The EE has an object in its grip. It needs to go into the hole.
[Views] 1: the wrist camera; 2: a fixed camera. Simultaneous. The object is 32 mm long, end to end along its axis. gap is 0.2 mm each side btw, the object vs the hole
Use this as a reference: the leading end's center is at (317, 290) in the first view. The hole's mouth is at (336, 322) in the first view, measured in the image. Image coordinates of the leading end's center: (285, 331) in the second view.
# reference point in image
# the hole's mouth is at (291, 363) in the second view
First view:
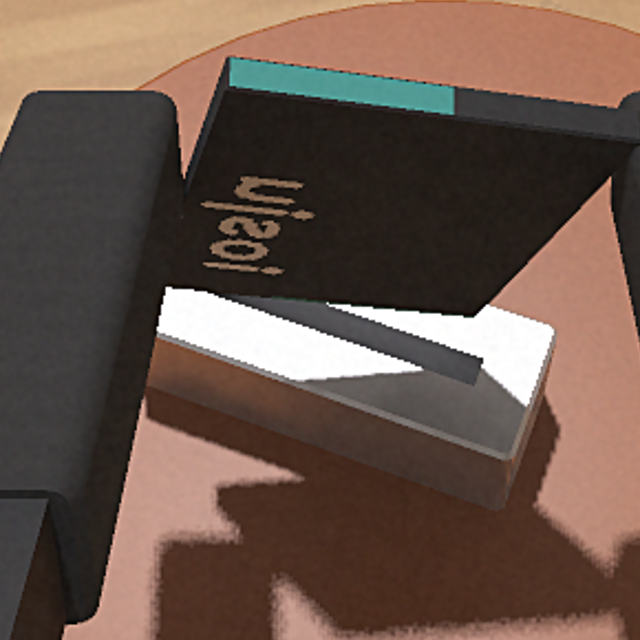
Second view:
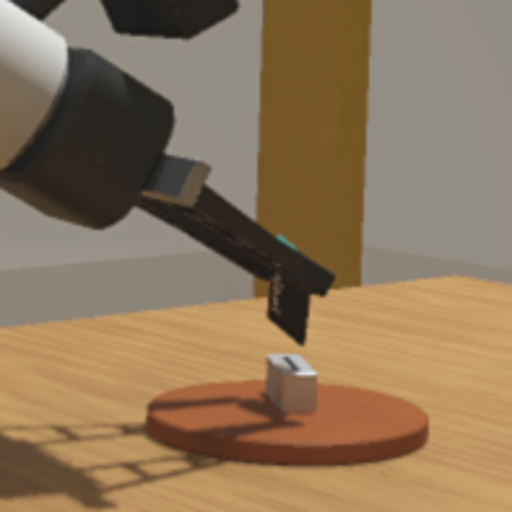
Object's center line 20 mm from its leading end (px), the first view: (386, 184)
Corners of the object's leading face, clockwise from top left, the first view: (154, 260), (473, 292), (474, 319), (152, 287)
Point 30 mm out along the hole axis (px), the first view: (319, 136)
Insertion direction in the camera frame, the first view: [0.00, 0.47, 0.88]
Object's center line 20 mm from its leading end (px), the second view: (291, 280)
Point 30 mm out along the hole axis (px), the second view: (294, 280)
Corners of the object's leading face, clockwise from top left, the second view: (266, 318), (271, 317), (305, 345), (300, 346)
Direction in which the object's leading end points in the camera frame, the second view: [-0.07, 0.92, 0.39]
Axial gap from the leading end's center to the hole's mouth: 12 mm
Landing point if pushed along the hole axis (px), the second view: (284, 363)
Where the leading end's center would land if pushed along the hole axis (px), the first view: (324, 350)

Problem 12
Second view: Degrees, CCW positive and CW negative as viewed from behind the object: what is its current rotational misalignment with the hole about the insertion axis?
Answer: 21°

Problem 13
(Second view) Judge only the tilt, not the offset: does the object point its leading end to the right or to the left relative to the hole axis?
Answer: Left

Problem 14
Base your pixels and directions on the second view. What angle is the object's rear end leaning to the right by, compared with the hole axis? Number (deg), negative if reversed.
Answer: 4

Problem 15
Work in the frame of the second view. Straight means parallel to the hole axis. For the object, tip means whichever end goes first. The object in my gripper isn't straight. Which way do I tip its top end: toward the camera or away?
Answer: Away from the camera.

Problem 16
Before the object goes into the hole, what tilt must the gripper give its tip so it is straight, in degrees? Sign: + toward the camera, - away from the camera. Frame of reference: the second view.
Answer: +15°

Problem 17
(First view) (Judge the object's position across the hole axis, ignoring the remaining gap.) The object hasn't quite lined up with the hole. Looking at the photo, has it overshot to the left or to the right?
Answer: It has overshot to the left.

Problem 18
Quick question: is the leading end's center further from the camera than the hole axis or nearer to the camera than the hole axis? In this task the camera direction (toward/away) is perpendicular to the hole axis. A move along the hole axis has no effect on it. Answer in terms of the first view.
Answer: Nearer

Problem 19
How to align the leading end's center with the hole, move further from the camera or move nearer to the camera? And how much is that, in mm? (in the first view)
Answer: 2 mm further
